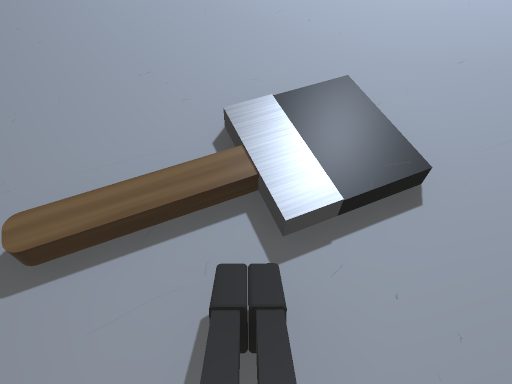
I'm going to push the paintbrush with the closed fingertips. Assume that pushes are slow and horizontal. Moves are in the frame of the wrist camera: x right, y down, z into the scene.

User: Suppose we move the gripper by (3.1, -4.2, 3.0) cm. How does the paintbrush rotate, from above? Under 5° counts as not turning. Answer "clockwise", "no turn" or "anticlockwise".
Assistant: anticlockwise

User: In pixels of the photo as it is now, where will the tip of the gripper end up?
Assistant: (319, 172)

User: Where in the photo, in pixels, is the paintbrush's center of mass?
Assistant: (267, 161)

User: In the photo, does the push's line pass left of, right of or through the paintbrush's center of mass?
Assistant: Right of it

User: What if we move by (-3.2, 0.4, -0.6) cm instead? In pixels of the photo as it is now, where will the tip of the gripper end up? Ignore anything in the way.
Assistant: (153, 299)

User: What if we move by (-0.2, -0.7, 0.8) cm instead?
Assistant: (243, 260)

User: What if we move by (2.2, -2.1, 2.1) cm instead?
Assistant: (300, 219)
